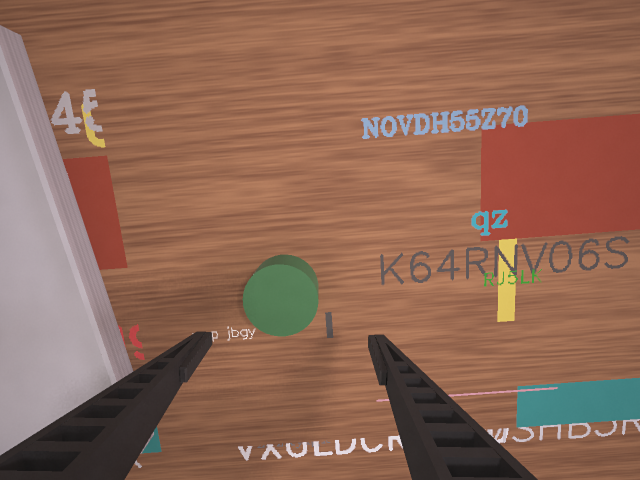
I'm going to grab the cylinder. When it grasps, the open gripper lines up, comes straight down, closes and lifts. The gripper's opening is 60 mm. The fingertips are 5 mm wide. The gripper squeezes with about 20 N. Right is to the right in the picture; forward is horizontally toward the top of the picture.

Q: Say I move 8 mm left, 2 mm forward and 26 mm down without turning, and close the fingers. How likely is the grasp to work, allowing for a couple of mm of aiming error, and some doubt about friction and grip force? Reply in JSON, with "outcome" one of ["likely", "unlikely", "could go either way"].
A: {"outcome": "could go either way"}
